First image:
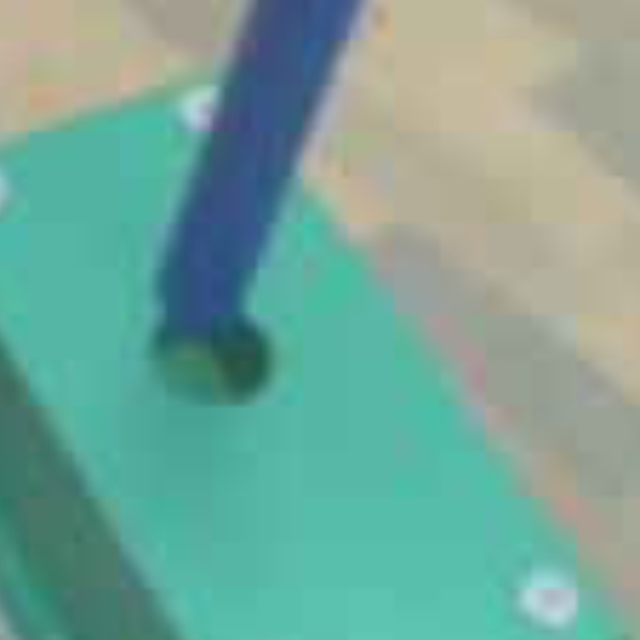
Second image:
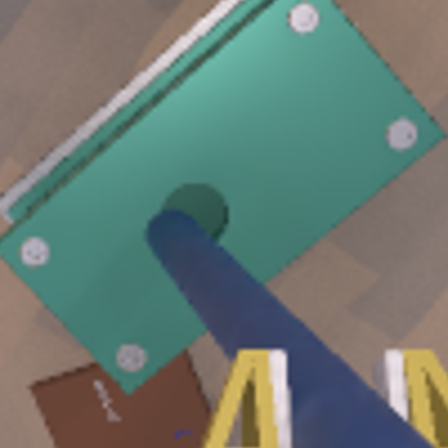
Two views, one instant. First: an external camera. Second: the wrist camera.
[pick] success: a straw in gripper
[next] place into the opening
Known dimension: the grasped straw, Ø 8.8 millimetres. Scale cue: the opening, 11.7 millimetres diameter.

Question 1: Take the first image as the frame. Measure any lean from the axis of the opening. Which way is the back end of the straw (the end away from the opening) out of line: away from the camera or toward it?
Toward it
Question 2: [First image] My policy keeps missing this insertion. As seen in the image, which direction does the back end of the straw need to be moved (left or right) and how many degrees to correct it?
Left, 5 degrees
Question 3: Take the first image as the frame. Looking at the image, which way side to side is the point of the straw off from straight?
Left
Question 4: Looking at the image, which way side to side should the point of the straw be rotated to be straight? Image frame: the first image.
Right
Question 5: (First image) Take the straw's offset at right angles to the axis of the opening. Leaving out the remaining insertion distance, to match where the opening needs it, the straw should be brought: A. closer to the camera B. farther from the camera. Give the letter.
A
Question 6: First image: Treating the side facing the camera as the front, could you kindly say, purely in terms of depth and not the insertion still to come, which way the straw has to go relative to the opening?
Toward the front
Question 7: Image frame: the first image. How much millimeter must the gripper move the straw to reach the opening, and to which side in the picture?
2.3 mm to the right
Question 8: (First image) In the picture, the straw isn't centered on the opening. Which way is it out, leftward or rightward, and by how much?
Leftward, 2.3 mm
